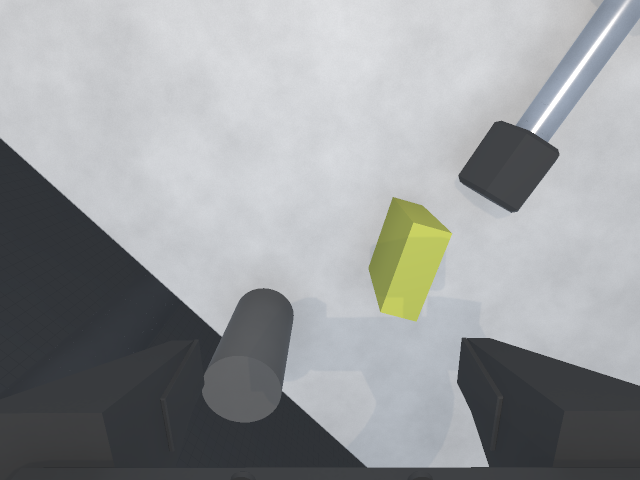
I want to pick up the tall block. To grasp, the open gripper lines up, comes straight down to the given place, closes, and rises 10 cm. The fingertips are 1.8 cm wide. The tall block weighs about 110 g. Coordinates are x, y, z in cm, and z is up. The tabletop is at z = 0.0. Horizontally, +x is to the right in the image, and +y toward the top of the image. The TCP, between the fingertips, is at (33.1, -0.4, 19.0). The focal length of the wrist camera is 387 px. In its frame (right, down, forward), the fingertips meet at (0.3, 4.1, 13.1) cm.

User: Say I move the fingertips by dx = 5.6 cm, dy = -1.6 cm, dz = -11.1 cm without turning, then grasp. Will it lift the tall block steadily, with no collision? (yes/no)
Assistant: no

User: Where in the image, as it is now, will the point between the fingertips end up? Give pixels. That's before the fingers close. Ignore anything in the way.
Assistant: (418, 275)

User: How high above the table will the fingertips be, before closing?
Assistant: 8.0 cm

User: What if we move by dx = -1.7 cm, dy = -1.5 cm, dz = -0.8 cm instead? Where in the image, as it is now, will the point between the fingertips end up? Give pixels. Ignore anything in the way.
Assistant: (283, 381)

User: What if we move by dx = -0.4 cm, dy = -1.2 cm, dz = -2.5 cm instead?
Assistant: (320, 348)

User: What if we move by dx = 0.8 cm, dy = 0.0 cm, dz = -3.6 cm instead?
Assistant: (347, 310)

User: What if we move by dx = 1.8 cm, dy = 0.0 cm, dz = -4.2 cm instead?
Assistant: (369, 304)

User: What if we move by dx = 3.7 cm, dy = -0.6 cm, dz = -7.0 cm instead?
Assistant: (400, 288)

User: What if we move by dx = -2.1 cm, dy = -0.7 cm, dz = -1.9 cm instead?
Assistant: (276, 346)

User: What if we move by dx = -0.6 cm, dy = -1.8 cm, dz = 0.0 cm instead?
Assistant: (311, 404)
